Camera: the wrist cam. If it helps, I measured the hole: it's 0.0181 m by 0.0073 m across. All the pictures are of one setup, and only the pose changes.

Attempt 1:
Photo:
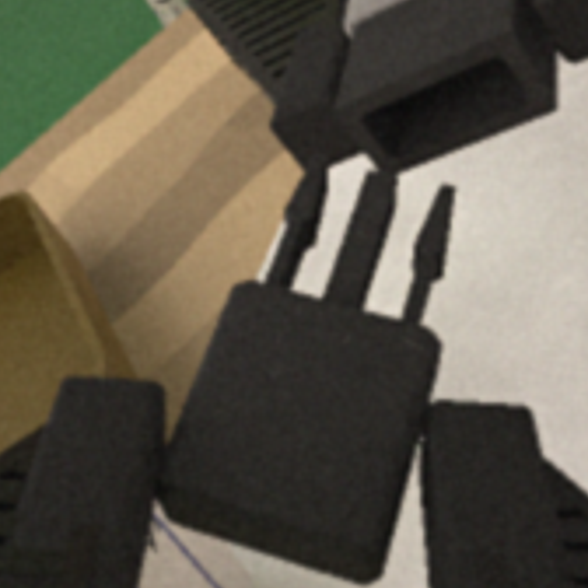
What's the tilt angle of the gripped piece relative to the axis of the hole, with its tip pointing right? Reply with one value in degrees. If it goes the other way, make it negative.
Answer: +7.6
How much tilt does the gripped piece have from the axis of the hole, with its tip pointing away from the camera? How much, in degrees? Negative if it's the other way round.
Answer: -13.5

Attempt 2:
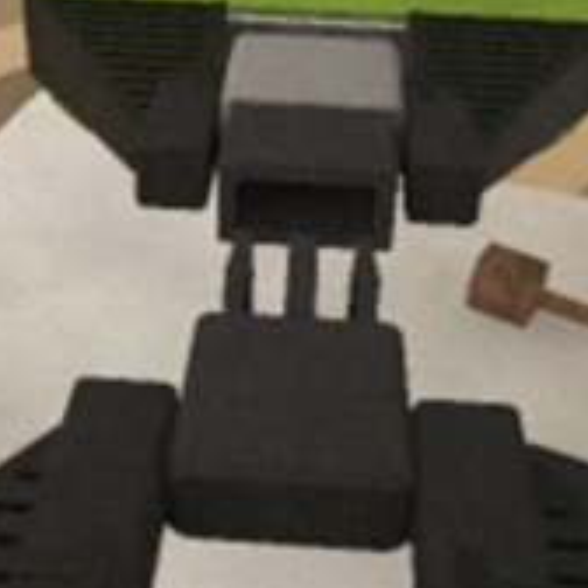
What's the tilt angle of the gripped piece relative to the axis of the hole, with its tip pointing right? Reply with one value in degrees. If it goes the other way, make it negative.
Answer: 0.0
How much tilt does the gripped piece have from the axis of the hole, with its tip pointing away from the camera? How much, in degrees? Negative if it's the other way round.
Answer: 0.0

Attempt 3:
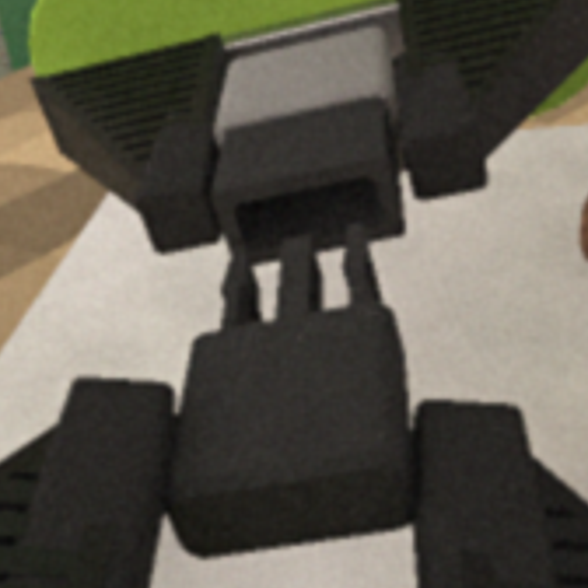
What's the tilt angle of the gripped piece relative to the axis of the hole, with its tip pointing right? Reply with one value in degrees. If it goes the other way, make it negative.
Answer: 0.0
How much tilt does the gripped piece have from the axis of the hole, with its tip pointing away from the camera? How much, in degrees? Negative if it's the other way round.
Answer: 0.0

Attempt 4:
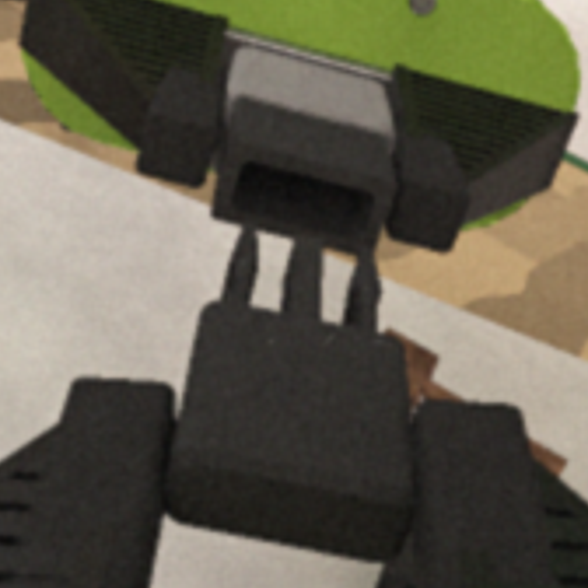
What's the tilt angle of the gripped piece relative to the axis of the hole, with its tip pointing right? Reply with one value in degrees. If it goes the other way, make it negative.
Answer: +2.3
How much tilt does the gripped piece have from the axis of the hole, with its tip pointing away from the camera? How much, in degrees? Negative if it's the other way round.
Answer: -6.5

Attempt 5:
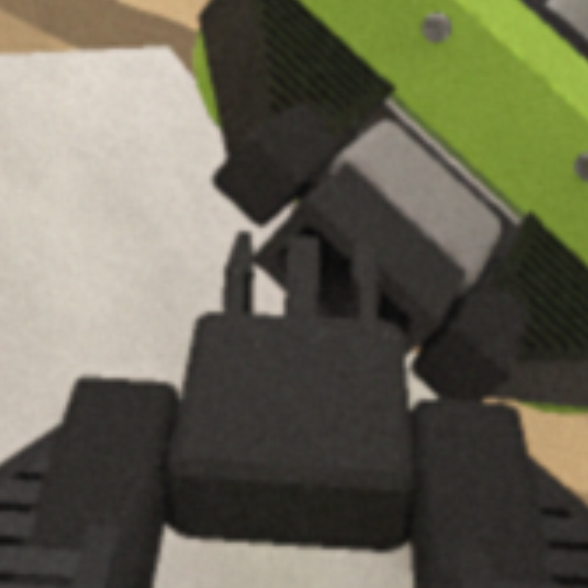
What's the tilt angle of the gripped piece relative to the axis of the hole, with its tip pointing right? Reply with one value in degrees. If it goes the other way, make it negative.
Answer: -16.3
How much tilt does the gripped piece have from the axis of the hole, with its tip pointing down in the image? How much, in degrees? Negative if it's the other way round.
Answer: -13.0

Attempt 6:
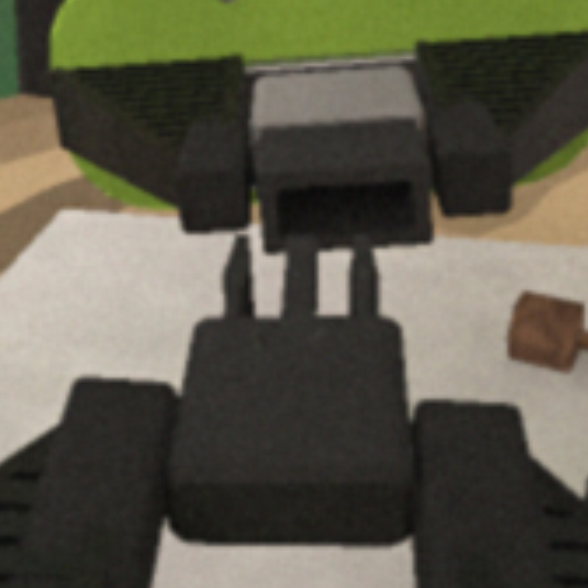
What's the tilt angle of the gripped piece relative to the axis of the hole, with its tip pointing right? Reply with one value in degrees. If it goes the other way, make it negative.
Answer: +3.0
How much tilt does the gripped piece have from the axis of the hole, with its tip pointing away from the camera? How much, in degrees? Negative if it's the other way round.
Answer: -6.8
